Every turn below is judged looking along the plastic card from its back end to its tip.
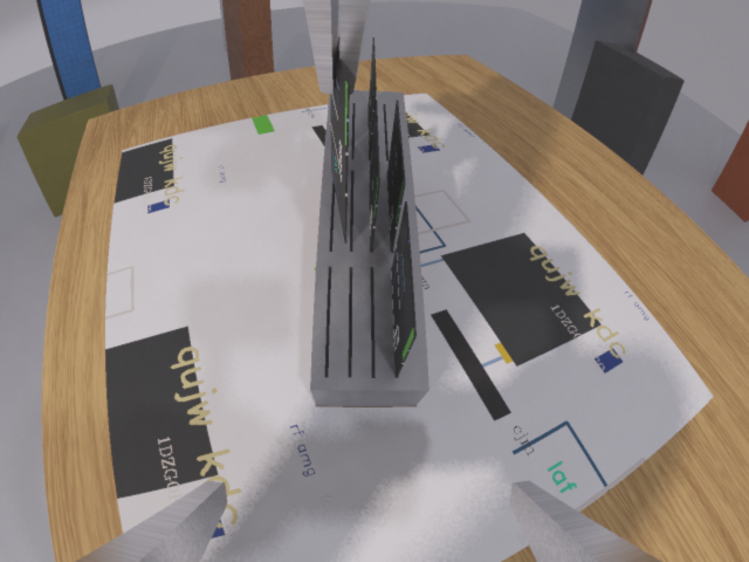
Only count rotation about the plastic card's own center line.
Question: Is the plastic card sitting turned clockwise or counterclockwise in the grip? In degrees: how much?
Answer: 15° counterclockwise
